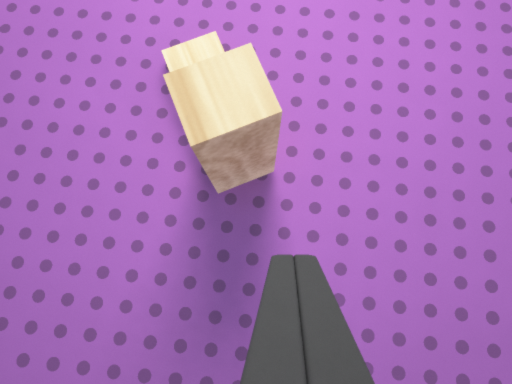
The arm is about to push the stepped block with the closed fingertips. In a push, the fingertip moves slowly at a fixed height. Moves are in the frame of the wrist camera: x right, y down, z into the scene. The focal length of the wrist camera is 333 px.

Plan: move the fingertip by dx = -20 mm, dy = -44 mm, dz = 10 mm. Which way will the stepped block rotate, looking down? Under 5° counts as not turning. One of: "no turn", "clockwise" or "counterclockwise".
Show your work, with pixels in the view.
The push goes from (292, 263) to (232, 128).
In the view, it goes mostly up.
The center of mass is at (224, 121). Projected to the push's height, it's at (215, 83).
The push's line passes through the center of mass.
Pushing up, through the center of mass, slides it with almost no turn.
Answer: no turn

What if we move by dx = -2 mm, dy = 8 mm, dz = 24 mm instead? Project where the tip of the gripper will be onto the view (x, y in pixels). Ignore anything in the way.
(279, 270)

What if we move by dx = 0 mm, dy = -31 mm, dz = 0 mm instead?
(292, 164)
